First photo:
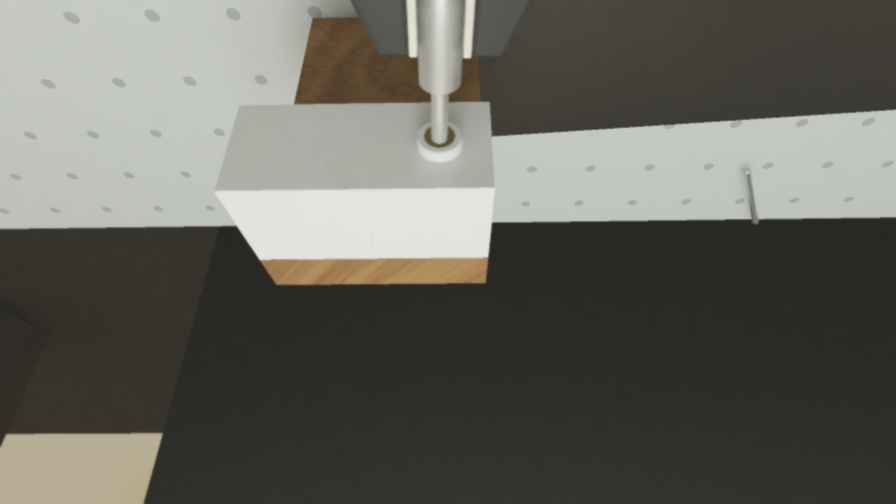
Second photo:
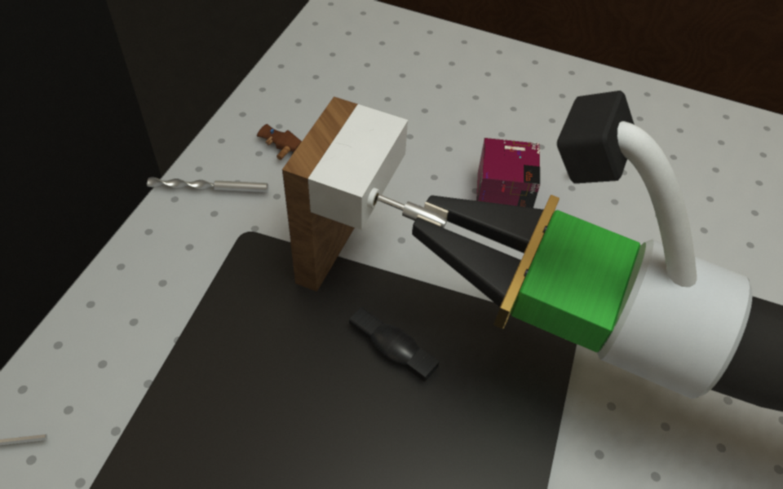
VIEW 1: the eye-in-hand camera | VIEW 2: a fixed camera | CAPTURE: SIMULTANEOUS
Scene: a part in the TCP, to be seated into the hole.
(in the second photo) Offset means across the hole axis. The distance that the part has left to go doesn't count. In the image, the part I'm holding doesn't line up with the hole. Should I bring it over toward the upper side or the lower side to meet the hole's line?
lower
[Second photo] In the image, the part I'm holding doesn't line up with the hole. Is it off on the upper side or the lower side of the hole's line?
upper
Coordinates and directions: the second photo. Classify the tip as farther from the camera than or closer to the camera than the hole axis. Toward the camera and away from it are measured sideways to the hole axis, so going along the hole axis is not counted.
Closer
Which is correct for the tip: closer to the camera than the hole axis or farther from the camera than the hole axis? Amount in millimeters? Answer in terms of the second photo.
Closer, 1.9 mm
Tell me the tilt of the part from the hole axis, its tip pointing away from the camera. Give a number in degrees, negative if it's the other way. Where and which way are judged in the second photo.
-1
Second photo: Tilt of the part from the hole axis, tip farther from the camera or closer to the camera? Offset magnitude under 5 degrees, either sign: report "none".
none
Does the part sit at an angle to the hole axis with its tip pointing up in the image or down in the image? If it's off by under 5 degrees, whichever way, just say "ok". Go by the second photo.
ok
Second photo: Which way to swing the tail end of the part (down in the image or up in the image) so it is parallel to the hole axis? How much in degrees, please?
Up, 3 degrees
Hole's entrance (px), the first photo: (439, 136)
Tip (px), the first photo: (439, 139)
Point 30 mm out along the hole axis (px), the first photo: (435, 34)
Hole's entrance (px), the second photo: (375, 199)
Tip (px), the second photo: (378, 197)
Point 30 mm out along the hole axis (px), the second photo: (422, 215)
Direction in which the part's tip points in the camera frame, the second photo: [-0.90, -0.39, 0.19]
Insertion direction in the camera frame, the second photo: [-0.92, -0.33, 0.21]
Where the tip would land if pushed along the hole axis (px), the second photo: (376, 196)
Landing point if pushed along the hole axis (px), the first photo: (439, 143)
